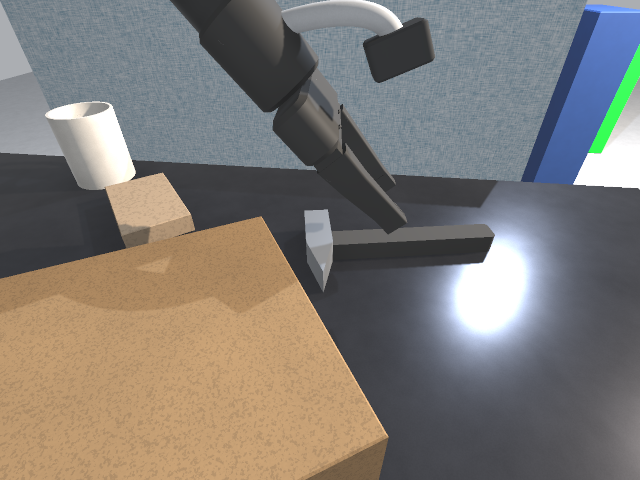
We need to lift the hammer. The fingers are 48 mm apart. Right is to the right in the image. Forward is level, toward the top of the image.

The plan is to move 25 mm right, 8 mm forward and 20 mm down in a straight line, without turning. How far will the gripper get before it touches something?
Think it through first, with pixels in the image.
Path of the gripper's tip: (391, 204) to (415, 218)
Height above the table: 60 mm to 41 mm
Nothing is in the way.
Answer: All the way
